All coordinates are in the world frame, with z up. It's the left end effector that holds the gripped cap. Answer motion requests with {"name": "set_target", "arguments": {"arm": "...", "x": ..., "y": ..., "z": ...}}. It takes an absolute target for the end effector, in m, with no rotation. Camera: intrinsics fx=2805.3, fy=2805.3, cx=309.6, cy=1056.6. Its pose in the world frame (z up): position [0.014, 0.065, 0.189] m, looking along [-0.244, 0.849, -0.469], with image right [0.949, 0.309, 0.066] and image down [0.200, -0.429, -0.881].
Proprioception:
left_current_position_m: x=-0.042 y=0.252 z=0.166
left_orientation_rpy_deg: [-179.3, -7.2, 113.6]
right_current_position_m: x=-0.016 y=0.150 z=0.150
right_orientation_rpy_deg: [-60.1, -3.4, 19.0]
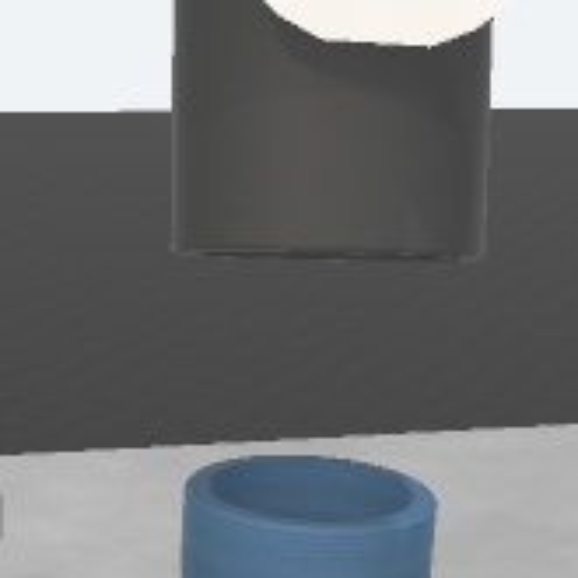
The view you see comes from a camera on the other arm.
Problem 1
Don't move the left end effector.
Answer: {"name": "set_target", "arguments": {"arm": "left", "x": -0.042, "y": 0.252, "z": 0.166}}
